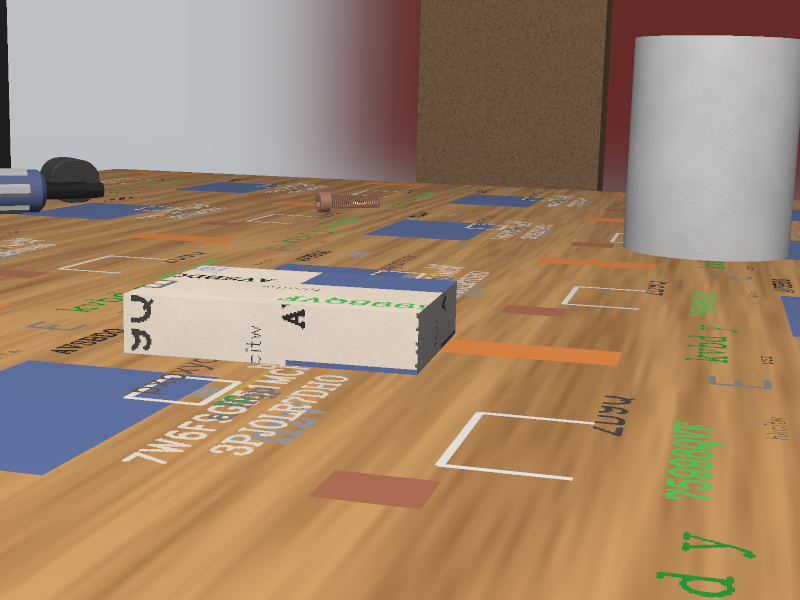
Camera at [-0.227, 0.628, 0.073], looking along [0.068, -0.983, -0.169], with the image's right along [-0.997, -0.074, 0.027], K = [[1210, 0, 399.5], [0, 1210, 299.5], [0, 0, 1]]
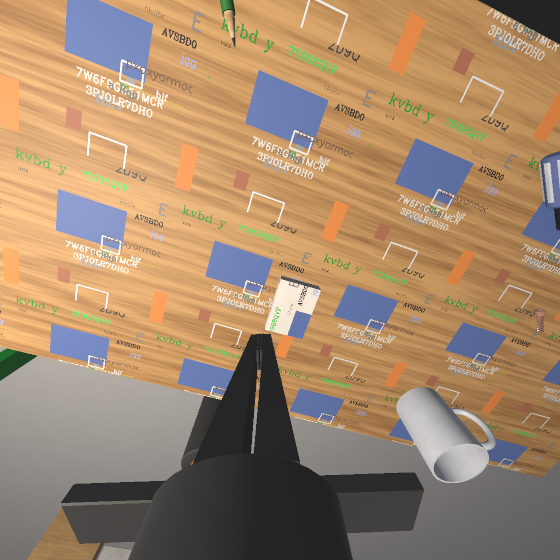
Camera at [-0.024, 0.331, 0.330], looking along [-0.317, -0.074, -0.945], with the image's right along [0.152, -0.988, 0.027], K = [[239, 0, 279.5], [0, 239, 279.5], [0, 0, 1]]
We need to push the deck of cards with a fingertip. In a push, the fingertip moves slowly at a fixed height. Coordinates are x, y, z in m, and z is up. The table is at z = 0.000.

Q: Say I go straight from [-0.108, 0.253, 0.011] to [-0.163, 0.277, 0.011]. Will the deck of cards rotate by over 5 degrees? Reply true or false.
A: false

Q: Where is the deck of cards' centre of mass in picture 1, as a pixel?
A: [299, 314]
